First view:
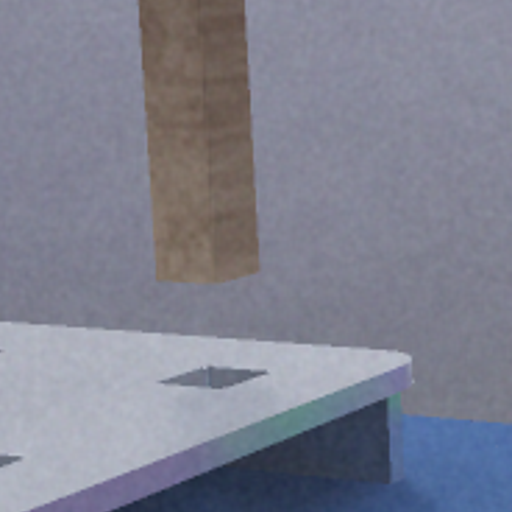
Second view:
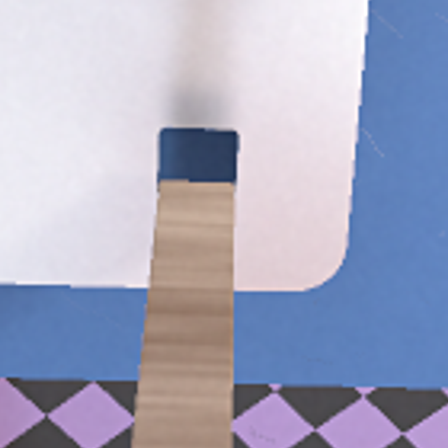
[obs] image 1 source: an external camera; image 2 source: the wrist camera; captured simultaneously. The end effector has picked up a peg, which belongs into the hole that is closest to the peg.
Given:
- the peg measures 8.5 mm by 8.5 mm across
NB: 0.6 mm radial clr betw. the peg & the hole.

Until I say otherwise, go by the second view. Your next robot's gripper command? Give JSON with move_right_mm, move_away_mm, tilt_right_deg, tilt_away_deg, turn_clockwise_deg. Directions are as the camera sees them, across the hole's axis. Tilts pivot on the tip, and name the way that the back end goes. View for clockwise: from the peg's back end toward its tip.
{"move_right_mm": 0.0, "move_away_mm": 0.0, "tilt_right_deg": 0, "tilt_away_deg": 0, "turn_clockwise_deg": 0}
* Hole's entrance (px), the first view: (214, 376)
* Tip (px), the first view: (208, 276)
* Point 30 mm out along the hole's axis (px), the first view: (199, 116)
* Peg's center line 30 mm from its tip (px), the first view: (192, 11)
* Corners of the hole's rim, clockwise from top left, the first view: (153, 382), (206, 365), (273, 370), (222, 388)
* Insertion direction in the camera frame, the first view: [0.02, 0.99, 0.14]
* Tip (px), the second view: (195, 214)
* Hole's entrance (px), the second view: (197, 164)
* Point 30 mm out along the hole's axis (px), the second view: (191, 307)
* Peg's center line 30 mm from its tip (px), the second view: (186, 379)
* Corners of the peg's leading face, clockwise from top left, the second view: (159, 180), (235, 183), (231, 247), (157, 245)
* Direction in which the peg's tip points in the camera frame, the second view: [-0.03, -0.40, 0.92]
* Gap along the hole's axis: 11.7 mm
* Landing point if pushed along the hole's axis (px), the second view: (197, 164)
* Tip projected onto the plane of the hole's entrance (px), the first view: (214, 376)

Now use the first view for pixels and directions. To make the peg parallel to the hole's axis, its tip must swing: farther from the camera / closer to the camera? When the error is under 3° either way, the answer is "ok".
ok
